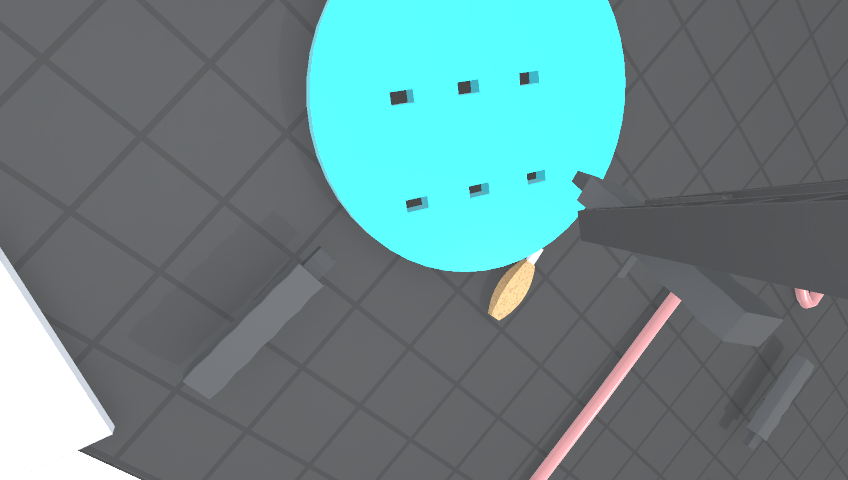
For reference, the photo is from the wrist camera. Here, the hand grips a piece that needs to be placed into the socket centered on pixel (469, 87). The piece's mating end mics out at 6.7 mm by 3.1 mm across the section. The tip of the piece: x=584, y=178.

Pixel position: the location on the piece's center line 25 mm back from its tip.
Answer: x=644, y=232

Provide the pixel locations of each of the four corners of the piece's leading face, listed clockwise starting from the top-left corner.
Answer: x=577, y=170, x=598, y=176, x=591, y=187, x=571, y=181

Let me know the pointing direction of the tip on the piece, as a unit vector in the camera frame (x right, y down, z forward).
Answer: [-0.26, -0.55, 0.79]

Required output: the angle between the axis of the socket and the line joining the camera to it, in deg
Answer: 27

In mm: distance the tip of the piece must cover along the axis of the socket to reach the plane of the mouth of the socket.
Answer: 52 mm

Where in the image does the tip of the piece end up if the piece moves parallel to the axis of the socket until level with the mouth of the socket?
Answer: x=483, y=160

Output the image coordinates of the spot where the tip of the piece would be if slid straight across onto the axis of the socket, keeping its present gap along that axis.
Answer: x=571, y=78

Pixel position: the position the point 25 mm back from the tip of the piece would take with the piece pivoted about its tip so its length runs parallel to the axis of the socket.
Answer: x=664, y=193

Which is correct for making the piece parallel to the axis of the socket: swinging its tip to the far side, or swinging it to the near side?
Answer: near side

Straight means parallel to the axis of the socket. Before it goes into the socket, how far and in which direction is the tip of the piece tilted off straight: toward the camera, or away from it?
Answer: 5° away from the camera

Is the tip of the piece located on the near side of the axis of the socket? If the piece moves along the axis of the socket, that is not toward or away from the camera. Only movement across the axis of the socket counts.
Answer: no

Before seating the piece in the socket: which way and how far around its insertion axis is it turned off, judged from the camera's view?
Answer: clockwise 25°

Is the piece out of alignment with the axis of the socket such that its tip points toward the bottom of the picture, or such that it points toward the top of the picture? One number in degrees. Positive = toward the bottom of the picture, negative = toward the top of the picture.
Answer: -20

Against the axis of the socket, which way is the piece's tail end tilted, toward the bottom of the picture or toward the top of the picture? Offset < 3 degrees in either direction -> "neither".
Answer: down

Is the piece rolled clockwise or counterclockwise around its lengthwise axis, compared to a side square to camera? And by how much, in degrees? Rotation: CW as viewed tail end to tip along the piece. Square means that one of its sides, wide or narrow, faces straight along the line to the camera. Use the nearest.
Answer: 19 degrees counterclockwise

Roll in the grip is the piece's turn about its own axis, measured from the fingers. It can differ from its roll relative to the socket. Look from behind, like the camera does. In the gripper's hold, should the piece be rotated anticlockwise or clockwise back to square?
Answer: It should be rotated anticlockwise by 24 degrees.

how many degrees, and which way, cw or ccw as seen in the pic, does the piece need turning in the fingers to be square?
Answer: 24° ccw
